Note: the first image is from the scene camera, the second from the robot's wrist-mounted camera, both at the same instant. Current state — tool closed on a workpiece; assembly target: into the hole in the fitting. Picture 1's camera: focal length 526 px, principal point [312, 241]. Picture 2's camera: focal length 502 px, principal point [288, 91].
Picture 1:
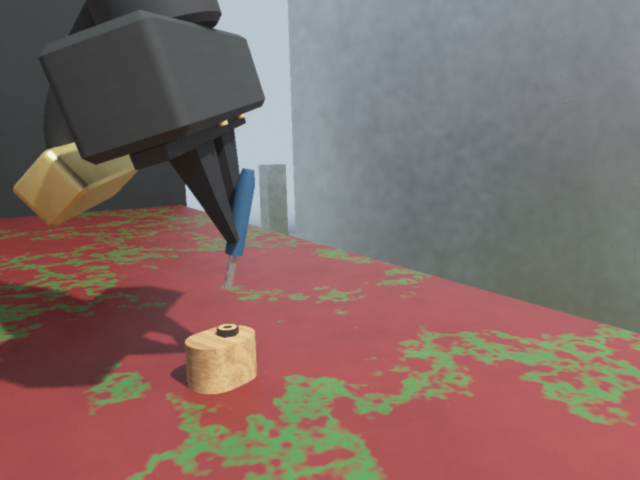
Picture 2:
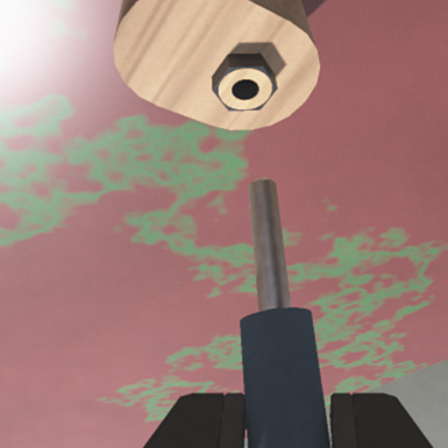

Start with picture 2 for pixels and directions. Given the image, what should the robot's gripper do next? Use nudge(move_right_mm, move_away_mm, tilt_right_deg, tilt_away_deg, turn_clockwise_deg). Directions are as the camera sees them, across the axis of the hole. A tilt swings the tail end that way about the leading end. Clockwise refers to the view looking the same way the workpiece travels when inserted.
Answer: nudge(-0.7, -1.1, 2, -13, 0)
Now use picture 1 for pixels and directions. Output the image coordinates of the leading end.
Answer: [227, 288]
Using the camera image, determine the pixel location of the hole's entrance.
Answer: [227, 327]
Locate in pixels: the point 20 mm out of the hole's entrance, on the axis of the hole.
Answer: [225, 287]
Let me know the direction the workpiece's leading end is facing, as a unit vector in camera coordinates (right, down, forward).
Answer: [-0.20, 0.96, 0.21]
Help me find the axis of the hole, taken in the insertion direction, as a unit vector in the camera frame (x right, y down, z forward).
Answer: [0.03, 0.98, 0.17]
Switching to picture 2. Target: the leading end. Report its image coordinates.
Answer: [261, 182]
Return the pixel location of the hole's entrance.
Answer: [245, 89]
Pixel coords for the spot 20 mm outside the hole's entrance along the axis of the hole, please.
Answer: [257, 181]
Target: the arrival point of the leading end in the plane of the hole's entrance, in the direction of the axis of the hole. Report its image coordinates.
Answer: [249, 93]
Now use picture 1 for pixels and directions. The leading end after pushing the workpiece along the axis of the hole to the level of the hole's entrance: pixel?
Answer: [229, 326]
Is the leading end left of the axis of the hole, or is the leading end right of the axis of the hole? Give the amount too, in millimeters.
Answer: Right, 1 mm
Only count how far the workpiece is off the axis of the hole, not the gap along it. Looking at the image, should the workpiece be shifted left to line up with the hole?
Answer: Yes
